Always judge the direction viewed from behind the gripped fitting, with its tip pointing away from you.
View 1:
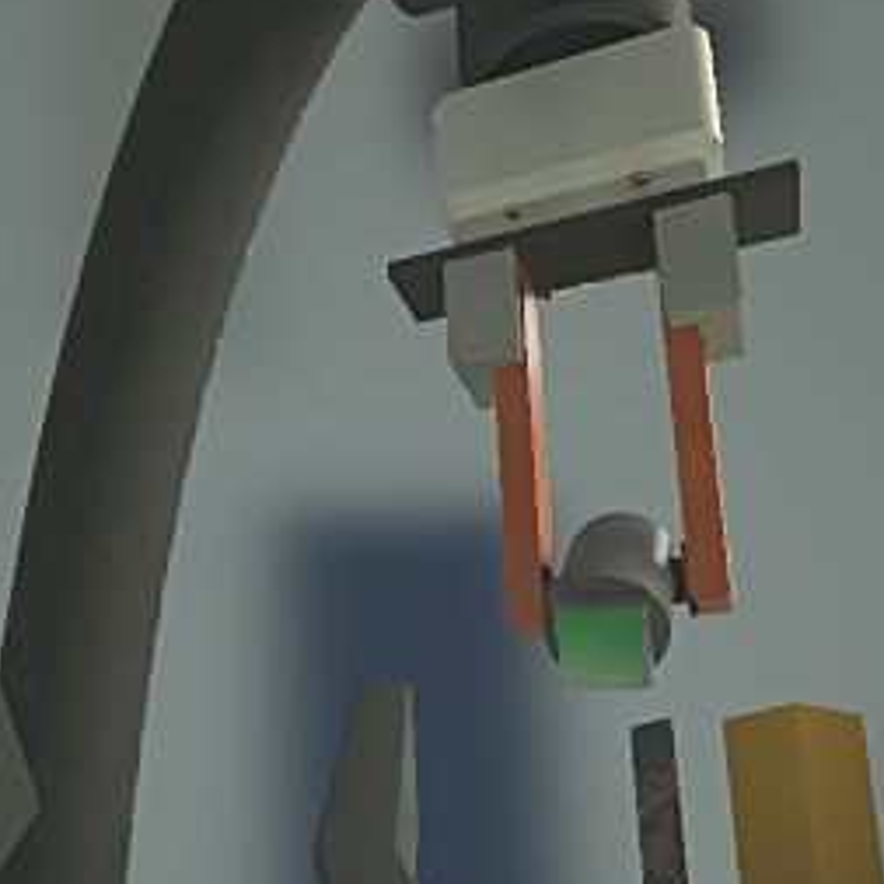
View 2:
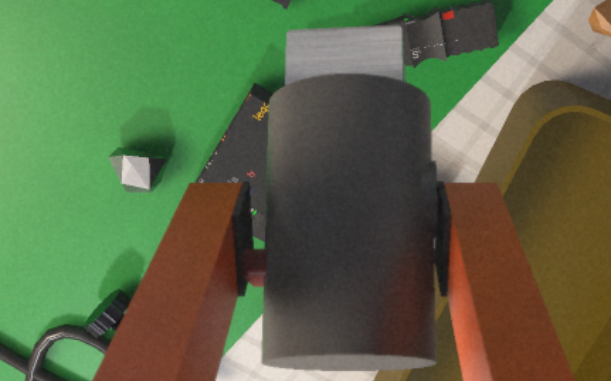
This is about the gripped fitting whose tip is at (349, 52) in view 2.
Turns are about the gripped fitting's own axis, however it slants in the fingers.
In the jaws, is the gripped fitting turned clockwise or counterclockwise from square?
counterclockwise
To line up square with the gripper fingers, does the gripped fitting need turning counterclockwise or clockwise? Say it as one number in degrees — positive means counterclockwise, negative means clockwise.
-5
